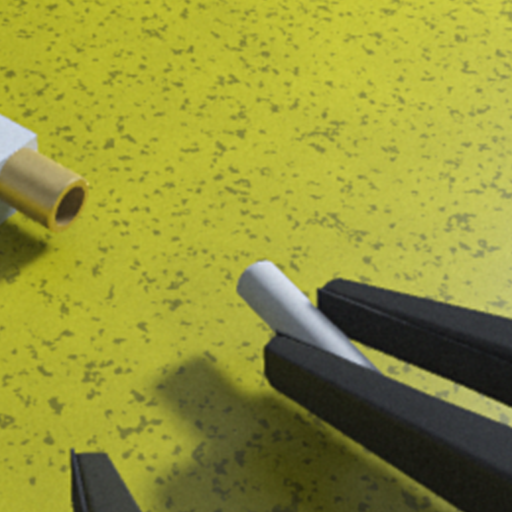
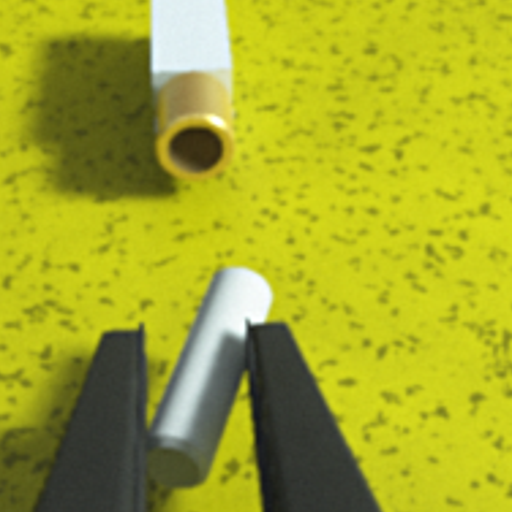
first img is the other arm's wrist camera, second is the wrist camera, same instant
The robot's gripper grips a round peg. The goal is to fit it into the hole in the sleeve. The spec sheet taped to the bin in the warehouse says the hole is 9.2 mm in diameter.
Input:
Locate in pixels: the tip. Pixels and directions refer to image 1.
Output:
[251, 275]

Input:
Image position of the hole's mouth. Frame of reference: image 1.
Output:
[70, 205]

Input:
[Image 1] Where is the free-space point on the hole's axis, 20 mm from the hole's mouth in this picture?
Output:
[148, 251]

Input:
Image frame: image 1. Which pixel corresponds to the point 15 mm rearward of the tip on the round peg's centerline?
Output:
[304, 329]

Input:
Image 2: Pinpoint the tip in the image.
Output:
[241, 288]

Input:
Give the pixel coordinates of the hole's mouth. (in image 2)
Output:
[195, 149]

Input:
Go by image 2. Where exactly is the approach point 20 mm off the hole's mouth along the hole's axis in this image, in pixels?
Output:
[199, 221]

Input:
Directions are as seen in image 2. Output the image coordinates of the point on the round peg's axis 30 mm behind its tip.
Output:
[178, 452]

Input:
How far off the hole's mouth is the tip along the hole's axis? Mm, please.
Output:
40.0 mm

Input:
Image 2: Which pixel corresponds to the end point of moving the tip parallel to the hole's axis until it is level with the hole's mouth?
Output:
[226, 133]

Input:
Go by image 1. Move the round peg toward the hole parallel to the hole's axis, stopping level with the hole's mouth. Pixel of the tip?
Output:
[86, 183]

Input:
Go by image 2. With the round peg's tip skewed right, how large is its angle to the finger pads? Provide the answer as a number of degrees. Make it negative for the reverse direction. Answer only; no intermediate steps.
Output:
18

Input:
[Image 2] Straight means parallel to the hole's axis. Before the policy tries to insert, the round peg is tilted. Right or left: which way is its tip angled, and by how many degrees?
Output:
Right, 18 degrees

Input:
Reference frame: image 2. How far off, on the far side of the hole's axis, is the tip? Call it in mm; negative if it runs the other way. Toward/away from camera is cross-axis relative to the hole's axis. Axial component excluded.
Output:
-2.6

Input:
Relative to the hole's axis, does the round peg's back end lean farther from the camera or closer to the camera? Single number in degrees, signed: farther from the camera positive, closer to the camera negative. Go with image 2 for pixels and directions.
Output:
1

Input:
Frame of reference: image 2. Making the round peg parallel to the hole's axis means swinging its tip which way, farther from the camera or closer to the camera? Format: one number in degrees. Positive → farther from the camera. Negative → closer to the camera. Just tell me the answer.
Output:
1
